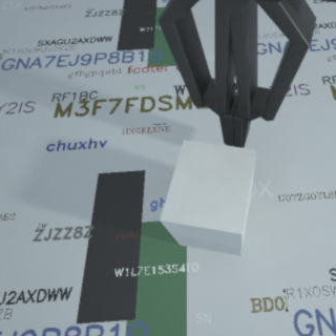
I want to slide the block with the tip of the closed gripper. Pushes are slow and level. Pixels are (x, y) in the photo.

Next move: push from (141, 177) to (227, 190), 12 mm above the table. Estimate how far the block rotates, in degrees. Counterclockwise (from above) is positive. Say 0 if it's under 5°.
-58
